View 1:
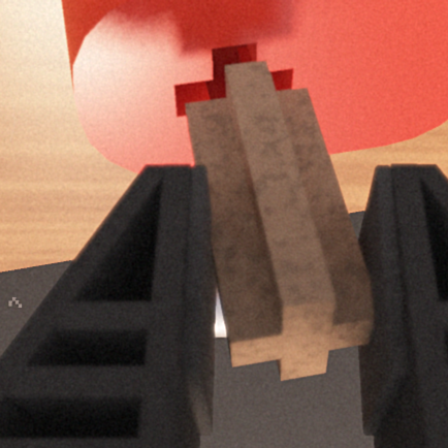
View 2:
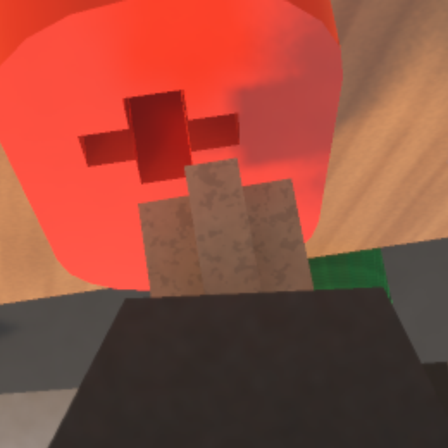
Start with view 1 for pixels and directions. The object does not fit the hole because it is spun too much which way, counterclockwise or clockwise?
counterclockwise

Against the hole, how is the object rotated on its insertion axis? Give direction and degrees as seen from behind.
Anticlockwise 2°

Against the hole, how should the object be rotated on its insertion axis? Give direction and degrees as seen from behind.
Clockwise 2°

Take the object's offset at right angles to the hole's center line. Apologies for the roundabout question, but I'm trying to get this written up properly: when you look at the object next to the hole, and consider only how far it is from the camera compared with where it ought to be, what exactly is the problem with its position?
It's too close to the camera

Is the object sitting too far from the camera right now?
No

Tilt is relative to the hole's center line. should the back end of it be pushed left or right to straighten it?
right

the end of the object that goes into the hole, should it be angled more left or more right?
left
